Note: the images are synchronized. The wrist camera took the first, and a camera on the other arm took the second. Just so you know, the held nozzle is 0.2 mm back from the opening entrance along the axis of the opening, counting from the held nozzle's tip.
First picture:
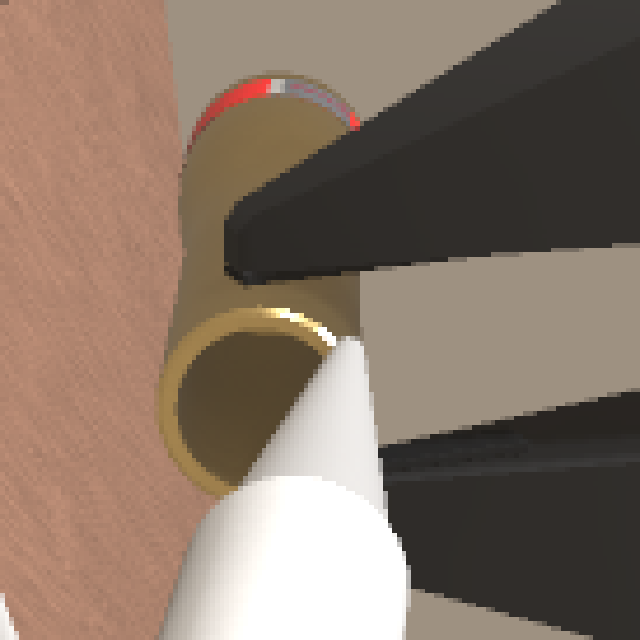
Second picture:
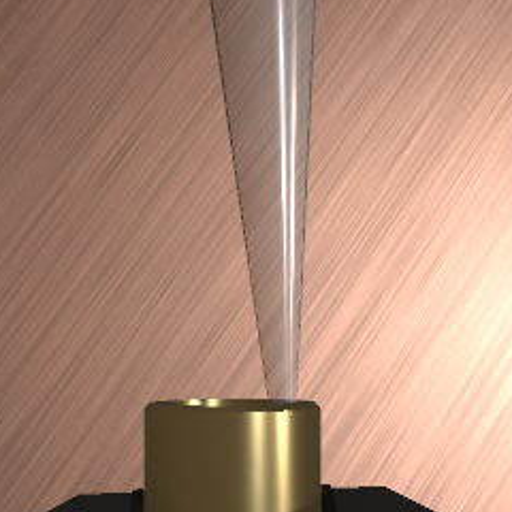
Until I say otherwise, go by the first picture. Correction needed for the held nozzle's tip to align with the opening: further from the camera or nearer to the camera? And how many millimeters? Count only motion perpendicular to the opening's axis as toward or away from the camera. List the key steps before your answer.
The first picture: leading end at (348, 352), opening at (259, 409)
The second picture: leading end at (282, 402), opening at (232, 402)
Let g be the gap along the axis, d the offset away from the first picture's camera, and s the offset to the right in the first picture
s ≈ 5.9 mm
In the first picture it looks -4.3 mm out along the axis: 0.27 g + 0.96 d - 0.05 s = -4.3
In the second picture it looks -0.1 mm out along the axis: 1.0 g - 0.05 s = -0.1
Solving: g = 0.2 mm, d = -4.2 mm
=> 4.2 mm further
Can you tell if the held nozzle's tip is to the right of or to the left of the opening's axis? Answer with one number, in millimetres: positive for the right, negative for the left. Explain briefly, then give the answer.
Leading end at (348, 352), opening at (259, 409)
Gap along the axis ≈ 0.2 mm
Pushed straight in, it lands at (348, 351)
Its miss has a component of 87.4 px to the right
Scale that way ≈ 14.71 px/mm
Offset = 87.4 / 14.71 = 5.9 mm
=> 5.9
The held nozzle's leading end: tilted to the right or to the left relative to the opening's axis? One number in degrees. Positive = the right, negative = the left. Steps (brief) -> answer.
Leading end at (348, 352)
30 mm back along its center line: (314, 500)
If it were straight, that would be at (351, 482)
The difference has a component of 36.9 px to the left
At about 17.08 px/mm, that's 36.9 / 17.08 = 2.2 mm
Its tail end leans asin(2.2 / 30) = 4° that way, so its leading end points to the right
=> 4
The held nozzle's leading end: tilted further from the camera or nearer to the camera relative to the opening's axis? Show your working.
Leading end at (348, 352)
30 mm back along its center line: (314, 500)
If it were straight, that would be at (351, 482)
The difference has a component of 20.4 px further from the camera
At about 16.34 px/mm, that's 20.4 / 16.34 = 1.2 mm
Its tail end leans asin(1.2 / 30) = 2° that way, so its leading end points nearer to the camera
=> nearer
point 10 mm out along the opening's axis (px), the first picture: (256, 451)
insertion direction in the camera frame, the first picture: [0.06, -0.21, 0.98]
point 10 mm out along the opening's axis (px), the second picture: (231, 278)
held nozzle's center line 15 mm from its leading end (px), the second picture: (273, 209)
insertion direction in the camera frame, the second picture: [0.01, 0.99, -0.17]
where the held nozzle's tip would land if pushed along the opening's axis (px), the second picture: (282, 406)
